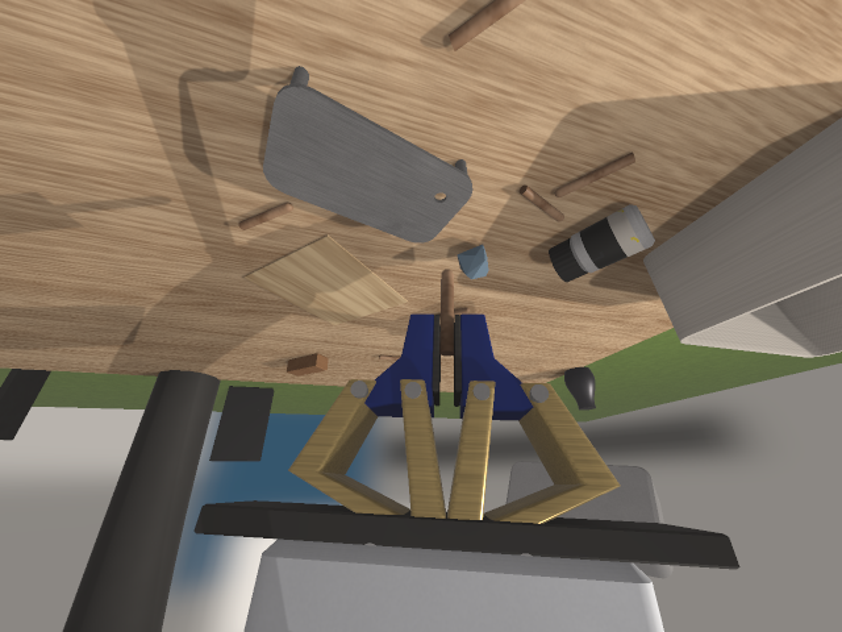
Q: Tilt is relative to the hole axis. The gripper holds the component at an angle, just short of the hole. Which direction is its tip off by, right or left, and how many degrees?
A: Right, 4 degrees
